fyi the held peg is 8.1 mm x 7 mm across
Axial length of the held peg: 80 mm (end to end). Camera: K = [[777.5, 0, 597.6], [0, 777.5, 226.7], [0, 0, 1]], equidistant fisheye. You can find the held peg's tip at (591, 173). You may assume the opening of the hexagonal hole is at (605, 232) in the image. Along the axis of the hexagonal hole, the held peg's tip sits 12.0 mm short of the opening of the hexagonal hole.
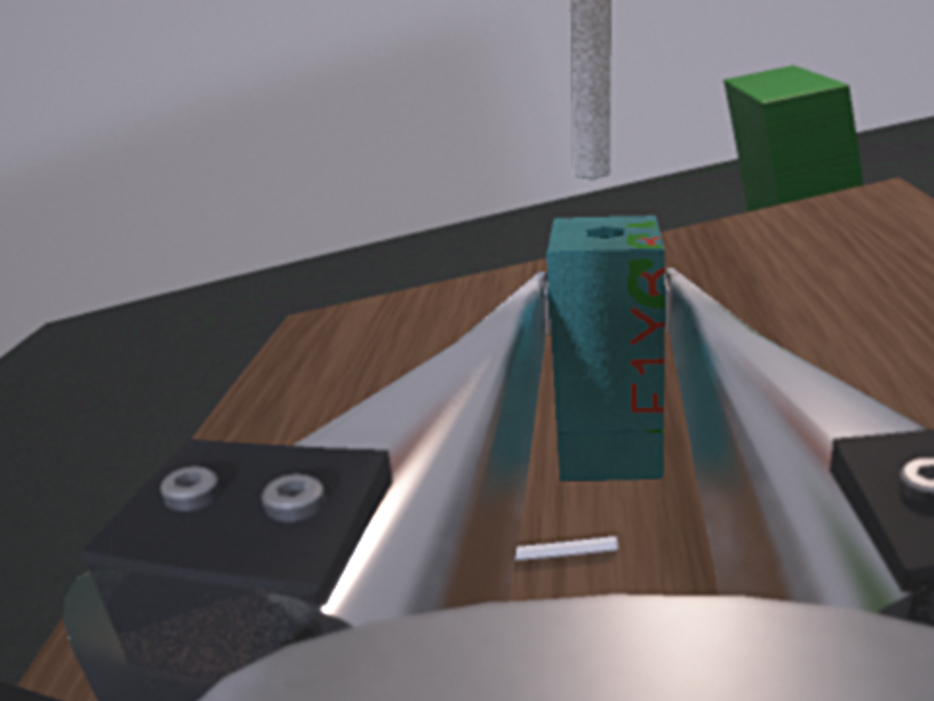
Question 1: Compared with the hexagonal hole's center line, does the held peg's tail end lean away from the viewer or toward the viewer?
Toward
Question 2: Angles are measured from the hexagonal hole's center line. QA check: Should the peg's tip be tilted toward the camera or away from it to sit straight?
The tip should be tilted 10° toward the camera.
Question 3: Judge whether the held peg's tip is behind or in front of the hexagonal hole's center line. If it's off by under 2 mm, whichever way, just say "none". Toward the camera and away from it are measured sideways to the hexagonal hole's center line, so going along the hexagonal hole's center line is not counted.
none
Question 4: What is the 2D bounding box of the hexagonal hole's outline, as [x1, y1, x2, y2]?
[586, 226, 623, 238]
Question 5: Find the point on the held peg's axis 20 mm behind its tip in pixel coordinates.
(590, 72)
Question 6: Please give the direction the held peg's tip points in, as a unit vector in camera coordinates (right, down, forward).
[0.00, 0.89, 0.45]
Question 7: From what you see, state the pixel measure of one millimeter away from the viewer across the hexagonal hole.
1.5
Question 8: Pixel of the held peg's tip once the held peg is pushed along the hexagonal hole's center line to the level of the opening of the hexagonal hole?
(592, 232)
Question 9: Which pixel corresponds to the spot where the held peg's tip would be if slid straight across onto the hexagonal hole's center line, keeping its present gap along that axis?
(603, 172)
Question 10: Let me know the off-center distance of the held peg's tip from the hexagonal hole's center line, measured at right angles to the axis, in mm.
2.4
